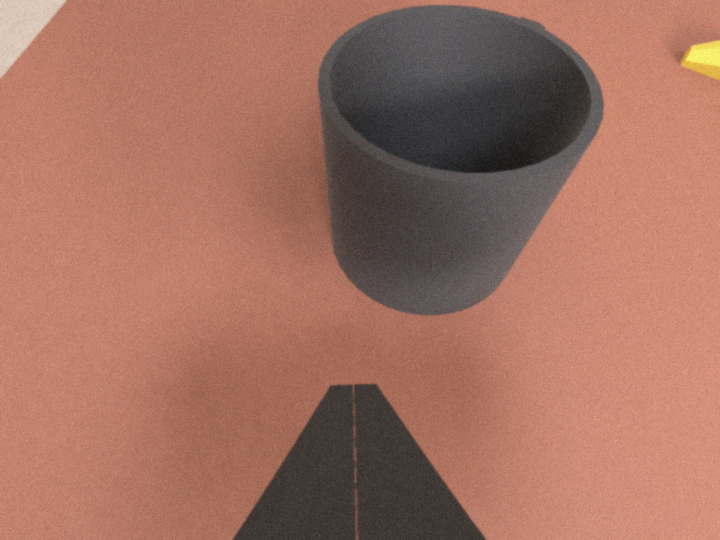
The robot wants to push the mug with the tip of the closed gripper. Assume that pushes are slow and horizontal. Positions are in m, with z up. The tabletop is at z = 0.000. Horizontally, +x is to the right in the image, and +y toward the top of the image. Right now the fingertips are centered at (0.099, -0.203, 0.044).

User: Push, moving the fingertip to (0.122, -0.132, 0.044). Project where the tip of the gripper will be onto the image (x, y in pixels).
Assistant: (423, 197)

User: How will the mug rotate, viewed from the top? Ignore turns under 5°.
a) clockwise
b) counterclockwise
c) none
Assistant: c
